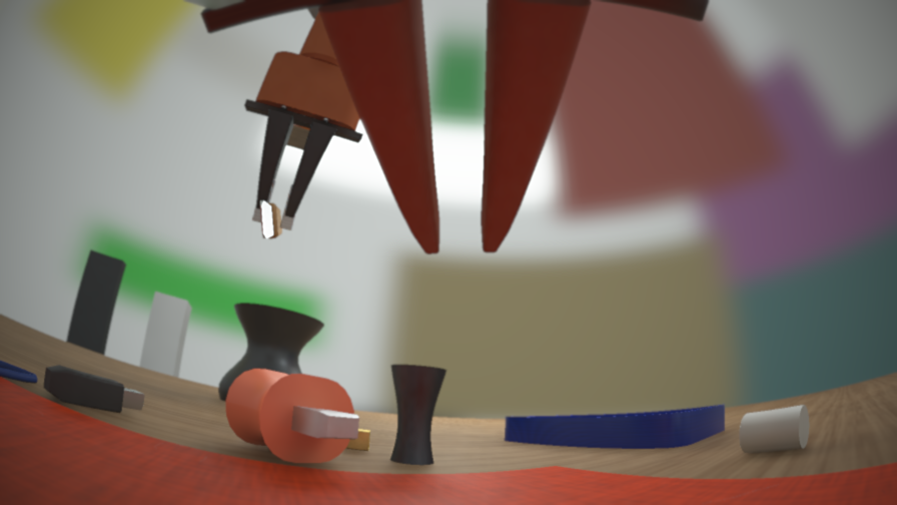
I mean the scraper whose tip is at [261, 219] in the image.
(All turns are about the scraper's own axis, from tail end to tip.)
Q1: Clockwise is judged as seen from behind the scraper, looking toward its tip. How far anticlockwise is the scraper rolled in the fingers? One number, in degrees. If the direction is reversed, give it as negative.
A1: -20
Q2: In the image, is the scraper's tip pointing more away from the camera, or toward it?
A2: toward
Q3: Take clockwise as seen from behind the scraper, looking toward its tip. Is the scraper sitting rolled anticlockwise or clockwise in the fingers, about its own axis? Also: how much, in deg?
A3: clockwise, 20 degrees
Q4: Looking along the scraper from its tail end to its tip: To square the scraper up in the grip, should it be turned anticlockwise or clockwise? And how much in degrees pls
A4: anticlockwise, 20 degrees
